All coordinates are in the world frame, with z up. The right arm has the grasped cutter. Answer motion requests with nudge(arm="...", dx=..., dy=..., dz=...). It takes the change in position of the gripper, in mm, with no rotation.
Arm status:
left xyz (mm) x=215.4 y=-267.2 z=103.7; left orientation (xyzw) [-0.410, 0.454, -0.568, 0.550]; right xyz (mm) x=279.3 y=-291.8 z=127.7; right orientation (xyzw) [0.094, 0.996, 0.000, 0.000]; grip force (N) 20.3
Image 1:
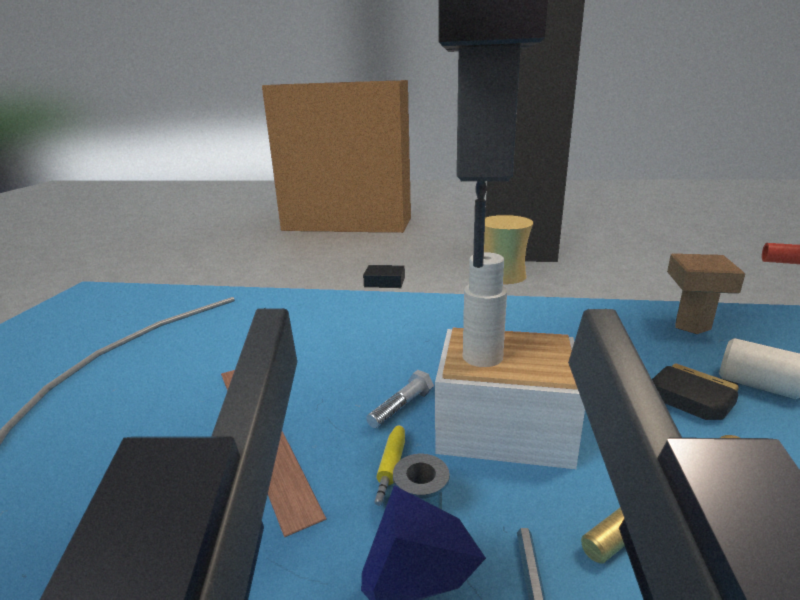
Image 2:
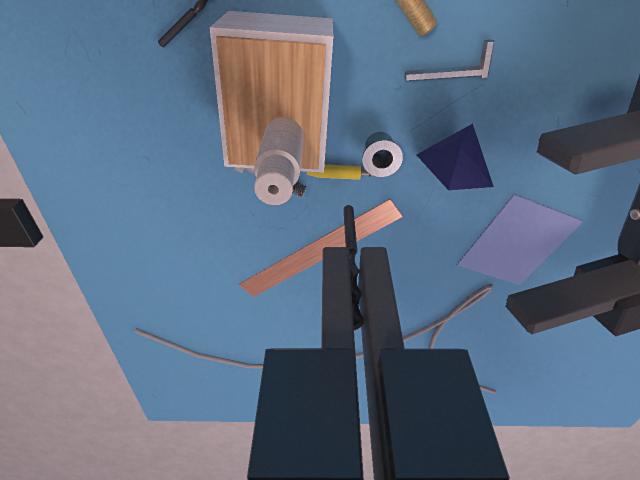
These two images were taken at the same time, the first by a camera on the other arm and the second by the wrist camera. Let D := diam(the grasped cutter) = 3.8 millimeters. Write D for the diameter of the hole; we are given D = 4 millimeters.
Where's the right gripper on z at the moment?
127.7 mm
